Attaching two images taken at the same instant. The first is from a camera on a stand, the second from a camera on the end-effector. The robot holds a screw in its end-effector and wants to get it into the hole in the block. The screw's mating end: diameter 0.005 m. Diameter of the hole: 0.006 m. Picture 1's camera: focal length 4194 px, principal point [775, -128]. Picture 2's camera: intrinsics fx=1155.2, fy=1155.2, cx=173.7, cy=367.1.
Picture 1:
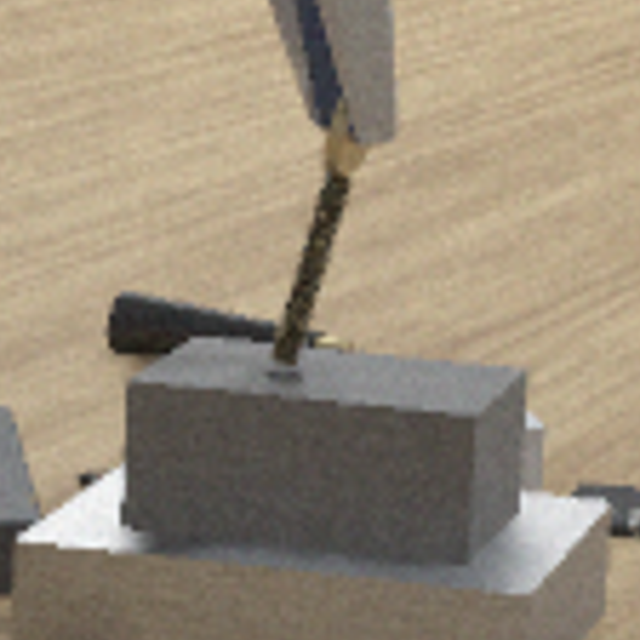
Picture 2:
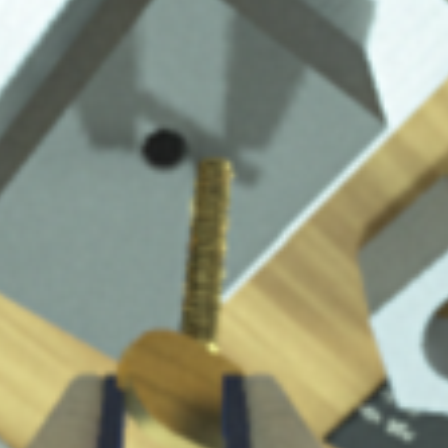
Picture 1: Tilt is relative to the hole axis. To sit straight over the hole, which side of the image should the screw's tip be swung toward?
Right
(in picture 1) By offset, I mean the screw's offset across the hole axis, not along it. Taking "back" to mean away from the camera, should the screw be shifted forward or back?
forward
